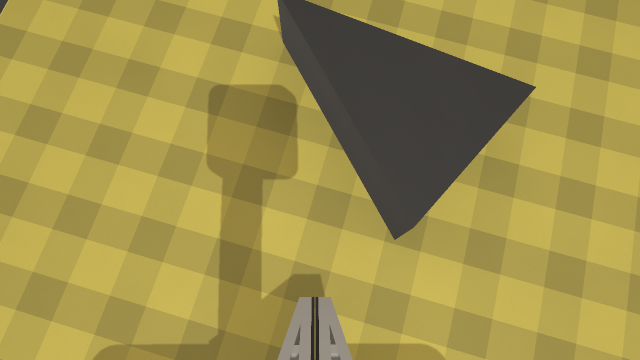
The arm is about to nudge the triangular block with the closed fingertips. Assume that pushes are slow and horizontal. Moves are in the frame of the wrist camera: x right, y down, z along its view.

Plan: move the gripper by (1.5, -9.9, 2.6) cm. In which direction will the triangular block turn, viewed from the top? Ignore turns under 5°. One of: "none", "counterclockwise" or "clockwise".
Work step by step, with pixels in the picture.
The push goes from (315, 319) to (355, 35).
In the picture, it goes mostly up.
The center of mass is at (396, 115).
The push's line passes left of the center of mass.
Pushing up, left of the center of mass, turns it clockwise.
Answer: clockwise

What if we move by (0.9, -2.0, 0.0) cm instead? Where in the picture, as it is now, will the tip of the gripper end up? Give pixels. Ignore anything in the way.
(344, 257)
